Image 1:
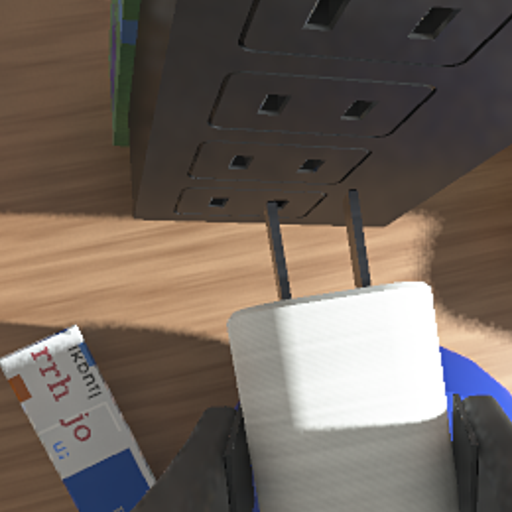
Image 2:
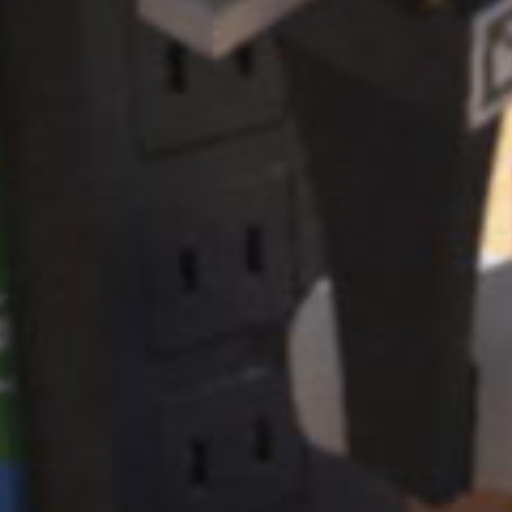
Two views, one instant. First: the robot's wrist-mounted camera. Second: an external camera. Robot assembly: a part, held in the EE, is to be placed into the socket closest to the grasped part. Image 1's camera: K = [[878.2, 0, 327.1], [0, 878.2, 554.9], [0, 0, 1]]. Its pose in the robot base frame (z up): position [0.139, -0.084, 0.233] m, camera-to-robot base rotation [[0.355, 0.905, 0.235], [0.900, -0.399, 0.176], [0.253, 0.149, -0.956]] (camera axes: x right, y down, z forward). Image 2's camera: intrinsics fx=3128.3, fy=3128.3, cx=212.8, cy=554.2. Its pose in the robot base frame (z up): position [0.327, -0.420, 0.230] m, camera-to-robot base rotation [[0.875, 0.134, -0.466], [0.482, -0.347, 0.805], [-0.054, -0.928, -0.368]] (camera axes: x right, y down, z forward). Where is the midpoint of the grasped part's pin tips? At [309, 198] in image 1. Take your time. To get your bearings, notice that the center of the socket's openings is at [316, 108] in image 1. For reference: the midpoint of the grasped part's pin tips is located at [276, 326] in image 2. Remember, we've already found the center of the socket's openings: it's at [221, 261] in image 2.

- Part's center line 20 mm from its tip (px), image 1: [330, 329]
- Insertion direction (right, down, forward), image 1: [-0.02, -0.99, -0.16]
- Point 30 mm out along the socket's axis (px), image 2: [363, 300]
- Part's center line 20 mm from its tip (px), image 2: [385, 348]
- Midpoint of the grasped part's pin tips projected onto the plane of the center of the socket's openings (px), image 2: [227, 312]
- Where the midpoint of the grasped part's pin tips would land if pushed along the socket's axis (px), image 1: [307, 125]
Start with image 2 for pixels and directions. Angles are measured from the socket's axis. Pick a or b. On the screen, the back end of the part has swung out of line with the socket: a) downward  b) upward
b
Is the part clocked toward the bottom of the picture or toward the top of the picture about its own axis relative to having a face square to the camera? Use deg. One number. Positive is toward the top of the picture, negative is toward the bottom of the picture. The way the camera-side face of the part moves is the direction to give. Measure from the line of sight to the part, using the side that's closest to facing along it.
-30
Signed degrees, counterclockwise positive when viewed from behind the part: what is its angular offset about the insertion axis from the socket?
+7
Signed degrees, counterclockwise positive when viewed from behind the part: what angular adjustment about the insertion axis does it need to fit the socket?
-7
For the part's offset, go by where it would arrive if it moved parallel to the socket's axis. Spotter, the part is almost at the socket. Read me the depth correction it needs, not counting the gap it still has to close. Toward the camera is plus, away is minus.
+4 mm
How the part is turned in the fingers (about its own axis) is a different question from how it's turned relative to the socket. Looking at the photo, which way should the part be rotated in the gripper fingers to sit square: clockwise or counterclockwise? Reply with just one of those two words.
counterclockwise
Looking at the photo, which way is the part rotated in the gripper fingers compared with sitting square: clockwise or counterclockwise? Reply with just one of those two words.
clockwise
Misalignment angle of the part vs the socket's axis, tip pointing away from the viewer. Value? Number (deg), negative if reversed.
-7
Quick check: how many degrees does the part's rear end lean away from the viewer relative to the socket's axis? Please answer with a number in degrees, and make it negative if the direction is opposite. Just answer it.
7
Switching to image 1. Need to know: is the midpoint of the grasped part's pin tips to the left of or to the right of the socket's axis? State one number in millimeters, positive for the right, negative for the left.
-1
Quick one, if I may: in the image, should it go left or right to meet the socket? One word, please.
right
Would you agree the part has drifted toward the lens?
No
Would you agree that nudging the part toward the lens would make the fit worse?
No
